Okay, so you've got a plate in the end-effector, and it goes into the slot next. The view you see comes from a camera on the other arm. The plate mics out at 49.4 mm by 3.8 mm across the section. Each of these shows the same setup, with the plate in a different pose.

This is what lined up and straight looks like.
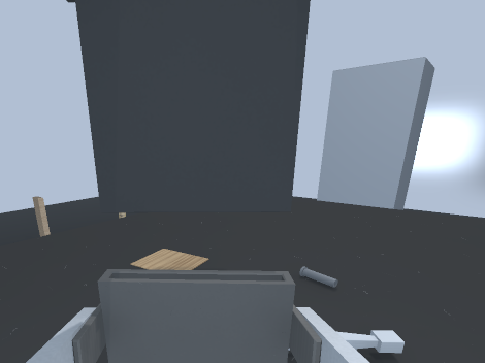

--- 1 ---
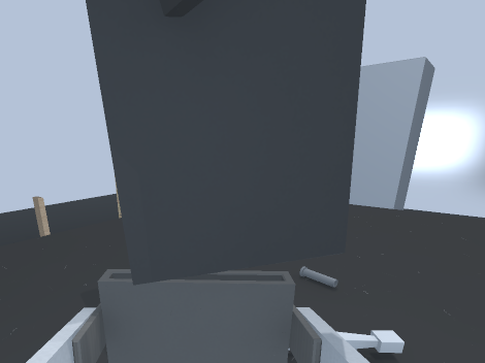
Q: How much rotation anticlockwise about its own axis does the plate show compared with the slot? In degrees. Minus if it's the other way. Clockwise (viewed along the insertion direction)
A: 13.8
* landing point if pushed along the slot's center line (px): (239, 301)

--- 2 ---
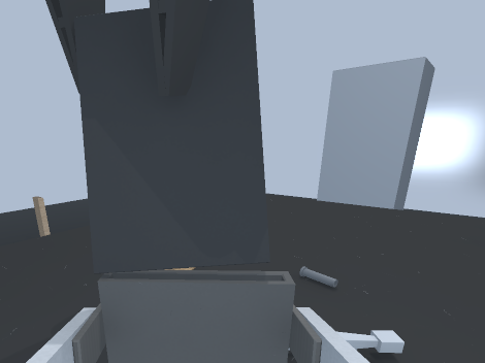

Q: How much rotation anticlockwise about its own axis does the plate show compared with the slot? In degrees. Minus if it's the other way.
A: 1.8
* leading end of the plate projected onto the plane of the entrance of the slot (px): (181, 276)

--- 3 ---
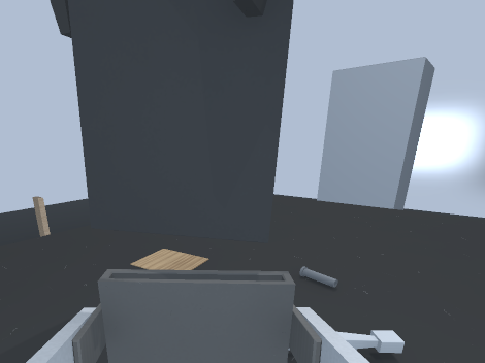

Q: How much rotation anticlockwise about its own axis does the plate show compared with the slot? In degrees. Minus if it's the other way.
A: -9.6
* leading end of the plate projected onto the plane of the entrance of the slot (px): (177, 275)

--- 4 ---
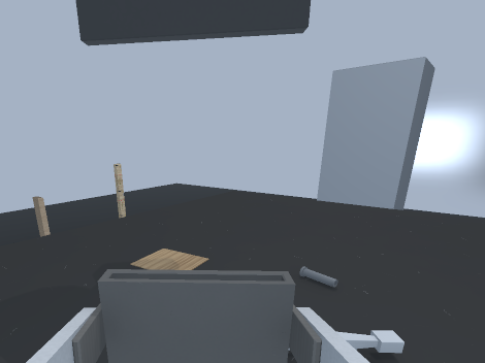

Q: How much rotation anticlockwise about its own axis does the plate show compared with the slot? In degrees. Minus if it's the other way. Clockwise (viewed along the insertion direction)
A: 0.0
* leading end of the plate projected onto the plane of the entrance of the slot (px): (195, 276)
